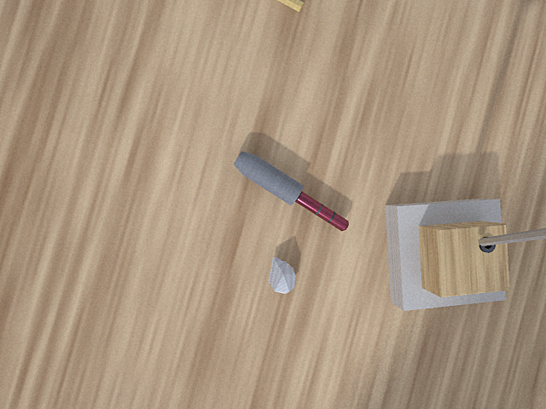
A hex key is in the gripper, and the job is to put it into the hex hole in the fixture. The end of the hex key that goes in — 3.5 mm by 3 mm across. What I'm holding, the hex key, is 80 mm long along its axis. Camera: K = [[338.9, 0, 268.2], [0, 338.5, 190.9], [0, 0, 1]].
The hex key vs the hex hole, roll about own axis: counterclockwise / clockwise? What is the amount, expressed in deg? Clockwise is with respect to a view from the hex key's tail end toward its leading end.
Hard to tell from this view: probably between 33° clockwise and 0°. A closer look or another angle would help.
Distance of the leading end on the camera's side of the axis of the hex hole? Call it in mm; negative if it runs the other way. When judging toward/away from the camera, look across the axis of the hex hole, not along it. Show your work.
Leading end at (481, 242), hex hole at (488, 245)
Gap along the axis ≈ 1.5 mm
Pushed straight in, it lands at (479, 241)
Its miss has a component of 9.7 px closer to the camera
Scale that way ≈ 2.04 px/mm
Offset = 9.7 / 2.04 = 4.8 mm
So: +4.8
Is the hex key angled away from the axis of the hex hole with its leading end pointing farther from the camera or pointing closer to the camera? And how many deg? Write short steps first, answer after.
Leading end at (481, 242)
30 mm back along its center line: (525, 236)
If it were straight, that would be at (543, 254)
The difference has a component of 17.6 px closer to the camera
At about 2.52 px/mm, that's 17.6 / 2.52 = 7.0 mm
Its tail end leans asin(7.0 / 30) = 13° that way, so its leading end points farther from the camera
So: Farther, 13°
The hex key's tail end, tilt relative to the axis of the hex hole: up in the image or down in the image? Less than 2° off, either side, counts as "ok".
Up
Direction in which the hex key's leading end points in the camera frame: [0.09, 0.22, 0.97]
